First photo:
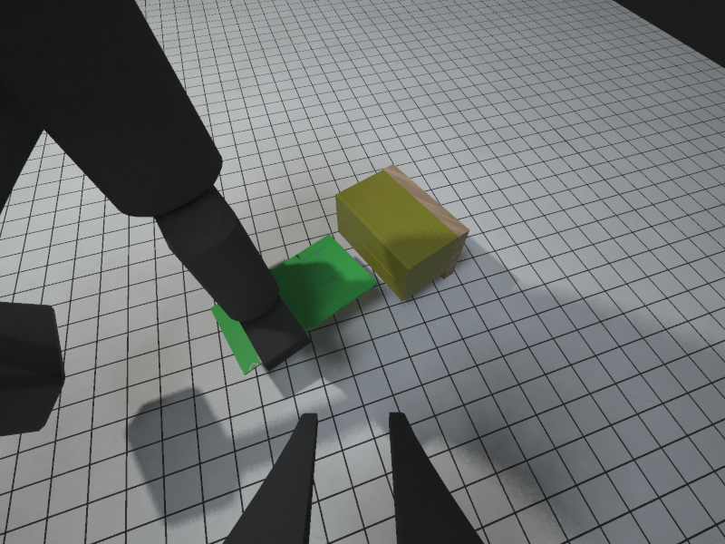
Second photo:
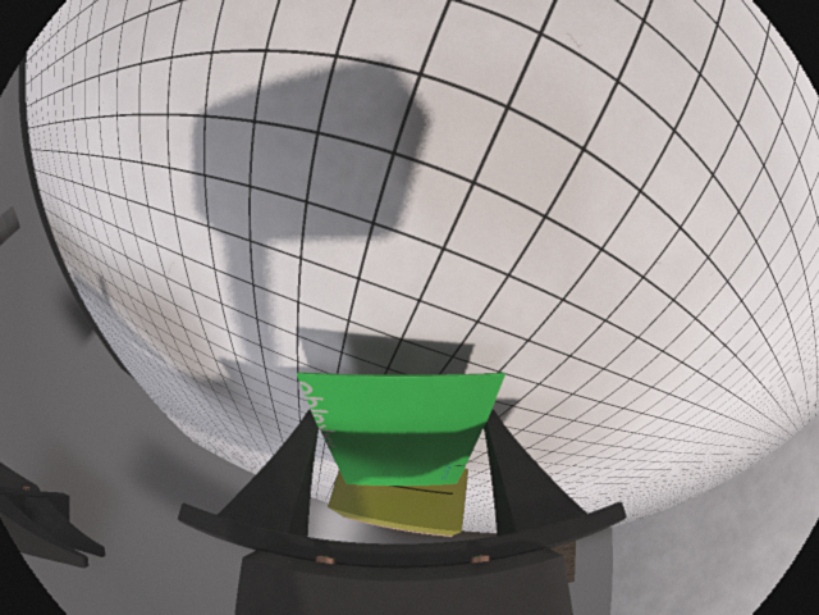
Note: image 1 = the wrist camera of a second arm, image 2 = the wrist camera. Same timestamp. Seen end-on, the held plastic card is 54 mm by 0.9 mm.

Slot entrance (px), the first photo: x=367, y=250
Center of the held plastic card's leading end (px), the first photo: x=352, y=256
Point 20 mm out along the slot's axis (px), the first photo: x=341, y=265
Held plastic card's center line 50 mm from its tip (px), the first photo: x=281, y=302
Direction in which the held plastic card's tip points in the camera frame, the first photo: [0.80, -0.54, 0.25]
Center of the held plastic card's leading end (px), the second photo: x=401, y=485
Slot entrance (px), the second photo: x=401, y=486
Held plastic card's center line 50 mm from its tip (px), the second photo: x=401, y=441
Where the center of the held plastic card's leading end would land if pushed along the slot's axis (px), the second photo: x=402, y=489
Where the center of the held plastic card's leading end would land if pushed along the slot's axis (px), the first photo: x=367, y=247
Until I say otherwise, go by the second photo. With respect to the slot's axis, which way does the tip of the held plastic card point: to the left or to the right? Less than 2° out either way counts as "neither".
neither
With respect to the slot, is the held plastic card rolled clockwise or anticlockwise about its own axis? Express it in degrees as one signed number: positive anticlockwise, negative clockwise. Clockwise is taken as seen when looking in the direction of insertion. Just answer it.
11
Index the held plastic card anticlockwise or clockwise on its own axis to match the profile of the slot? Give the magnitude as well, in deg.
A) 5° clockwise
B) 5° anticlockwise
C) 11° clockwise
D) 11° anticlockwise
C
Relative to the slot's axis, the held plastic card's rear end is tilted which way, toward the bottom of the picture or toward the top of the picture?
Up
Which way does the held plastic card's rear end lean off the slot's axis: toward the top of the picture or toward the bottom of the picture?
Up
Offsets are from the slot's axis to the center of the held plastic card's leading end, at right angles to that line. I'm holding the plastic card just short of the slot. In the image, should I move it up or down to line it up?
up
